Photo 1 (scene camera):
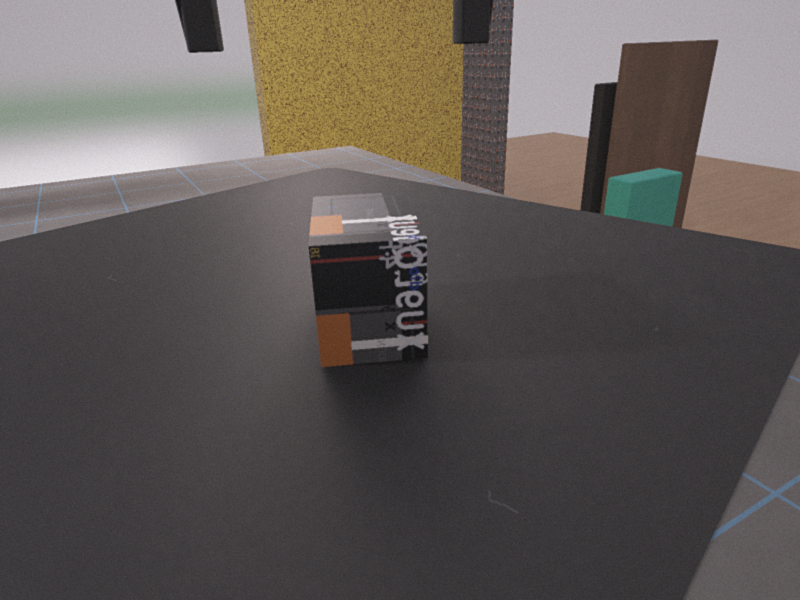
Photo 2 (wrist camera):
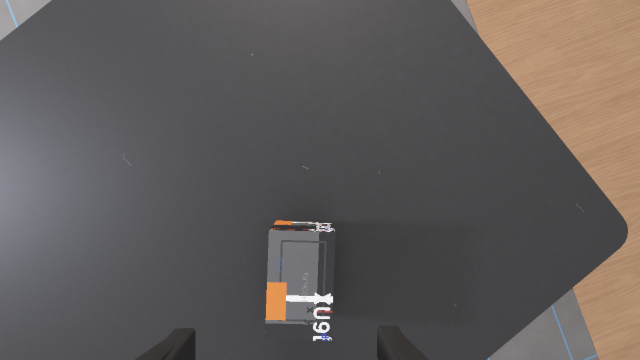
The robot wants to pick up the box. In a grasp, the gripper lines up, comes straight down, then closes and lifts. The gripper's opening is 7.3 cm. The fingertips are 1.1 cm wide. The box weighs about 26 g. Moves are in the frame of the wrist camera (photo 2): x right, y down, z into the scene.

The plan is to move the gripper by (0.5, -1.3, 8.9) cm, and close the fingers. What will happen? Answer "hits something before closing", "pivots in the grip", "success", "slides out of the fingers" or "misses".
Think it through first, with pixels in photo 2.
Open fingertips: (252, 261) and (363, 260)
Their height above the table: 1.2 cm
Way in: clear.
The fingers overlap it by 3.3 cm from their tips.
Width at the pads: 3.7 cm
Once gripped, the pads press on it head-on.
Weight: about 26 g
Center of mass: (301, 274), 0.6 cm horizontally from the middle of where it's gripped
The pads can hold that.
Answer: success

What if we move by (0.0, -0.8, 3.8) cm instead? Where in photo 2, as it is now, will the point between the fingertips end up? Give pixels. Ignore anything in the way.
(293, 293)

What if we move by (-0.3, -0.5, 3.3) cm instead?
(287, 301)
